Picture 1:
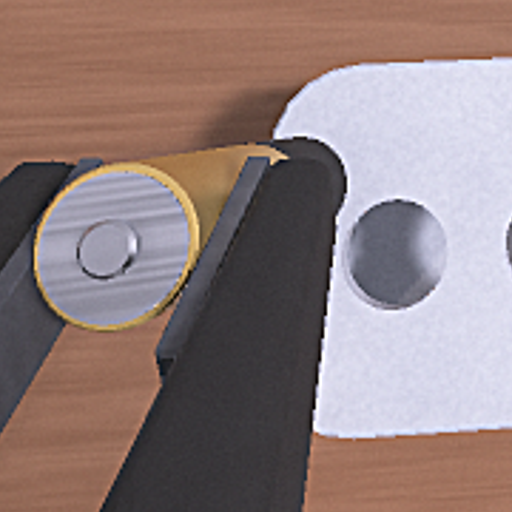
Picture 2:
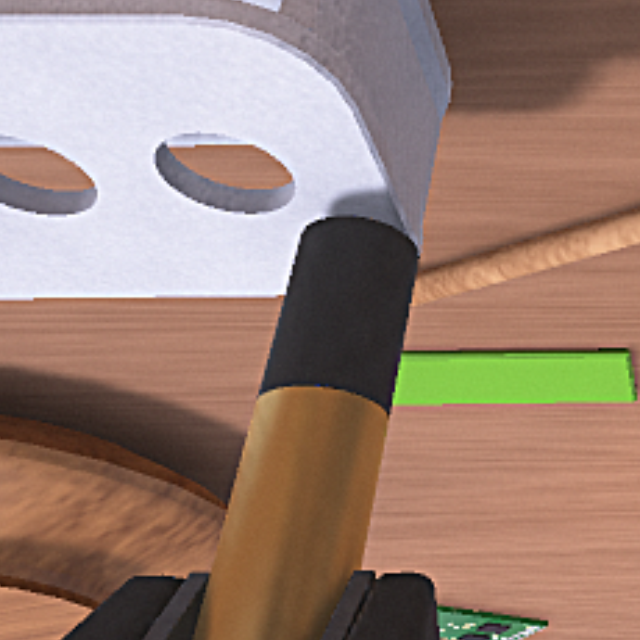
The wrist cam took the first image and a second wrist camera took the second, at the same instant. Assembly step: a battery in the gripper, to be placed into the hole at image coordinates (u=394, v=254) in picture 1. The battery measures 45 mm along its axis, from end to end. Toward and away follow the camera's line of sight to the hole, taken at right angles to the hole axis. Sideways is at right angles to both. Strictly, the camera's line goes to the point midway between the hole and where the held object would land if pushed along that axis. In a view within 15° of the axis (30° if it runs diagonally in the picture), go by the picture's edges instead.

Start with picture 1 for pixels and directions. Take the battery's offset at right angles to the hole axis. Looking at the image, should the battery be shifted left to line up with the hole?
No

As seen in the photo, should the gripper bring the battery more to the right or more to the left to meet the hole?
It should bring it more to the right.

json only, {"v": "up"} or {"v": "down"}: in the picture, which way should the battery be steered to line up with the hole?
{"v": "down"}
